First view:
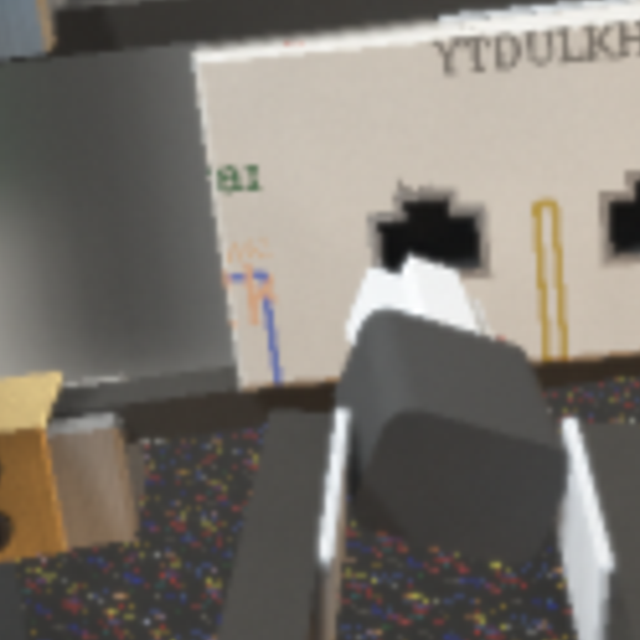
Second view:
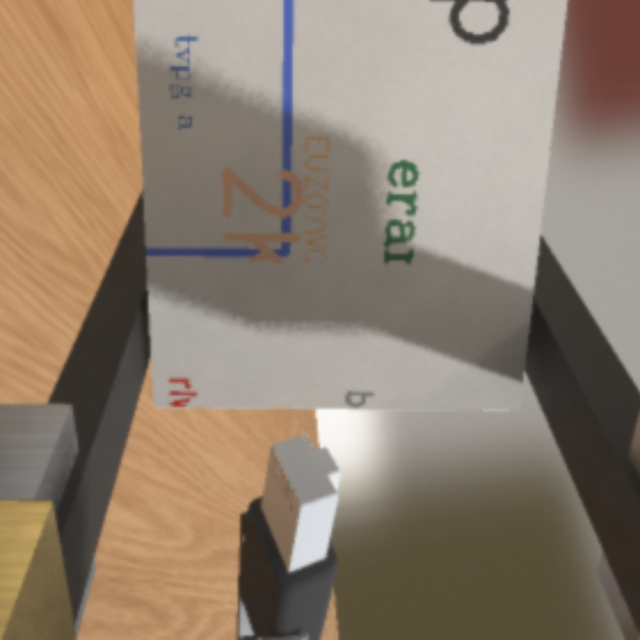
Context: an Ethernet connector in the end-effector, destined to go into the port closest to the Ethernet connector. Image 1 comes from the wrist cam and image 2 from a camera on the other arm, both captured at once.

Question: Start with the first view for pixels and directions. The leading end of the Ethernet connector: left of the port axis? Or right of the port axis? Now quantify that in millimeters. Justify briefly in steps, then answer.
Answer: Tip at [412, 312], port at [429, 245]
Gap along the axis ≈ 30.3 mm
Pushed straight in, it lands at [413, 236]
Its miss has a component of 15.9 px left
Scale that way ≈ 8.38 px/mm
Offset = 15.9 / 8.38 = 1.9 mm
Final answer: left, 1.9 mm
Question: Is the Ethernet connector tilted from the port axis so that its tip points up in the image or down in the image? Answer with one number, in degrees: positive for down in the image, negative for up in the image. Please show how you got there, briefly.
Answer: Tip at [412, 312]
30 mm back along its center line: [454, 459]
If it were straight, that would be at [411, 424]
The difference has a component of 37.2 px down in the image
At about 11.55 px/mm, that's 37.2 / 11.55 = 3.2 mm
Its tail end leans asin(3.2 / 30) = 6° that way, so its tip points up in the image
Final answer: -6
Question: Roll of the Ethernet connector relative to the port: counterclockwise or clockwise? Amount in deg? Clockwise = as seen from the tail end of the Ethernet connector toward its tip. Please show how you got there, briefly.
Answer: Across its tip, its midline runs from [357, 295] to [466, 328]
Matched to the port, that would run from [354, 319] to [470, 304]
So it's rolled about 26° clockwise
Final answer: clockwise, 26°
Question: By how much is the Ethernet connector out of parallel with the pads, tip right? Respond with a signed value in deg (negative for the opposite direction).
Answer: -7
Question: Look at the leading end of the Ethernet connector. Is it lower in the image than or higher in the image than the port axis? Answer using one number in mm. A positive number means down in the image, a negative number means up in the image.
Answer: -1.1
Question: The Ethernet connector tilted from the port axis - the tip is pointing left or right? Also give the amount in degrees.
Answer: left, 7°
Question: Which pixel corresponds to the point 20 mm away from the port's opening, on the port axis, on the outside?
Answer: [431, 293]
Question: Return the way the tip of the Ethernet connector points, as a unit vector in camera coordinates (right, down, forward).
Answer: [-0.13, -0.41, 0.90]
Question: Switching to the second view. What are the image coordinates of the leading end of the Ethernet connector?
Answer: [304, 467]
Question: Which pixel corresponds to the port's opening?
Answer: [298, 292]
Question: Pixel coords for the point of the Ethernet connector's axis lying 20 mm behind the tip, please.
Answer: [288, 552]
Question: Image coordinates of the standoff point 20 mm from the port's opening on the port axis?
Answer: [296, 405]
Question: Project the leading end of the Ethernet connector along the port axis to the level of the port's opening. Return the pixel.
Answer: [307, 299]
